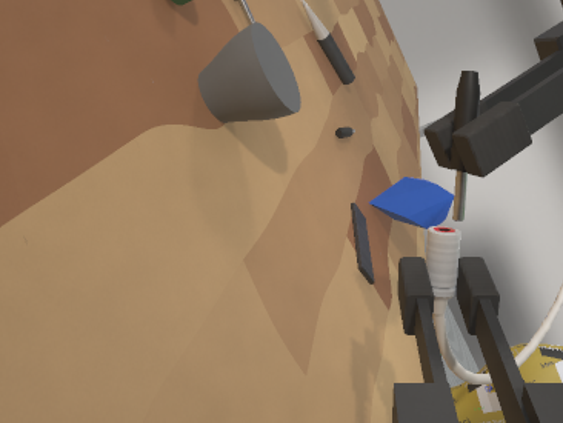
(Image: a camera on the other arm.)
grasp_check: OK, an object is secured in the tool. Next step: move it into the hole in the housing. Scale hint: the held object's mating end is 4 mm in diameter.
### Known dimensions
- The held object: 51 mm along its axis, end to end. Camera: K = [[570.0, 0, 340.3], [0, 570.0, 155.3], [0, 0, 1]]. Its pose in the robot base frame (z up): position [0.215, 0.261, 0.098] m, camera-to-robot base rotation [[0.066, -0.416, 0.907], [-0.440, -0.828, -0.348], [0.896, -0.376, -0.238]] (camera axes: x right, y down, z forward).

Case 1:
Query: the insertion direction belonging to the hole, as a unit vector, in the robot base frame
[-0.31, -0.84, -0.45]

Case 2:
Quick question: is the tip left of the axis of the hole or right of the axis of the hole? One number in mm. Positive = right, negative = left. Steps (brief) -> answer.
Tip at (458, 220), hole at (444, 229)
Gap along the axis ≈ 3.9 mm
Pushed straight in, it lands at (457, 231)
Its miss has a component of 13.2 px right
Scale that way ≈ 2.93 px/mm
Offset = 13.2 / 2.93 = 4.5 mm
Final answer: +4.5

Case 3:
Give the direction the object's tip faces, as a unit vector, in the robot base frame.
[-0.31, -0.84, -0.45]

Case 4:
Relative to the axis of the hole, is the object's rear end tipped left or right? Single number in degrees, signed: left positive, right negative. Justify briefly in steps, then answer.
Tip at (458, 220)
50 mm back along its center line: (469, 74)
If it were straight, that would be at (469, 74)
The difference has a component of 0.2 px left
At about 3.05 px/mm, that's 0.2 / 3.05 = 0.1 mm
Its rear end leans asin(0.1 / 50) = 0° that way
Final answer: 0

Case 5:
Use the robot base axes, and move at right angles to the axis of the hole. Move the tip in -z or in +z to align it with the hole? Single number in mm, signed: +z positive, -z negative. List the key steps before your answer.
Move right ≈ -4.5 mm, along [-0.15, -0.42, 0.89]
Move away from the camera ≈ 1.1 mm, along [0.94, -0.34, -0.01]
z: -4.5 × 0.89 + 1.1 × -0.01 = -4.0 mm
Final answer: -4.0

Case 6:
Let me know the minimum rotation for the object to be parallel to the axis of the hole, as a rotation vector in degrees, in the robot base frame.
[0, 0, 0]

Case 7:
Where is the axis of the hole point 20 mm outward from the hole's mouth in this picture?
(448, 173)

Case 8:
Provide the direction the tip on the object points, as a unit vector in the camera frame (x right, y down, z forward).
[-0.05, 0.99, 0.12]

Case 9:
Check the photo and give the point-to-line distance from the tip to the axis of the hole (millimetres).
4.6
